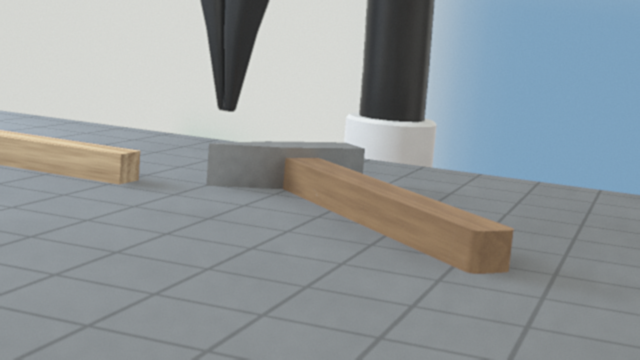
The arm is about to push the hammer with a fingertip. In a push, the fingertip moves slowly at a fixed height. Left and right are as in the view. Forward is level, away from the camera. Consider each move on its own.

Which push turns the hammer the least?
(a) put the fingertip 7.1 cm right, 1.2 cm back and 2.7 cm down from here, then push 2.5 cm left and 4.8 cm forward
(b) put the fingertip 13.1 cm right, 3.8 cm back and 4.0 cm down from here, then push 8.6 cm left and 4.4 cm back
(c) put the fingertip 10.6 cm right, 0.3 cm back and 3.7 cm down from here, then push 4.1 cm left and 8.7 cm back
(a)

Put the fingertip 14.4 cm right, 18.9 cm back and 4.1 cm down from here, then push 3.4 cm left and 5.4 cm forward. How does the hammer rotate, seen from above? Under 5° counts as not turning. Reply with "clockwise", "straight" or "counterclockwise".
straight

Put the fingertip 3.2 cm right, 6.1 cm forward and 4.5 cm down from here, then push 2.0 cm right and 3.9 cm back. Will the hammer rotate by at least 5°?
No.
